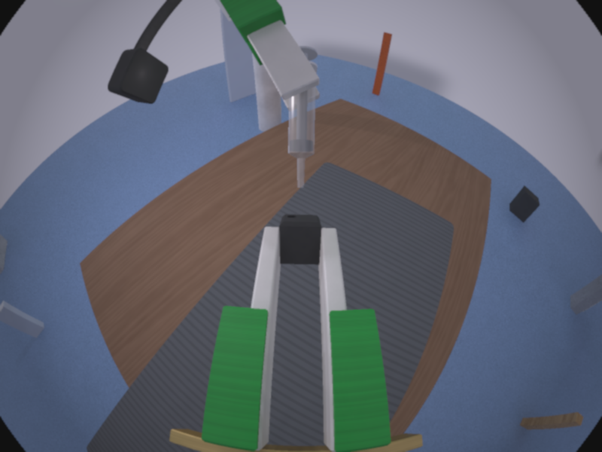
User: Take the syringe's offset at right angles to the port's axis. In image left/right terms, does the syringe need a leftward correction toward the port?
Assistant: Yes
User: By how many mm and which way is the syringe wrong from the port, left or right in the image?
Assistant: 5 mm right
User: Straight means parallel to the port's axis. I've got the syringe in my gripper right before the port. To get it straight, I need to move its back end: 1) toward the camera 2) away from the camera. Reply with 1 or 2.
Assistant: 1
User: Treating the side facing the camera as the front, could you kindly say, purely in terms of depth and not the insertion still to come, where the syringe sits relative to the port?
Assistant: Behind it
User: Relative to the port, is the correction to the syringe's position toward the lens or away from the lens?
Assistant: Toward the lens
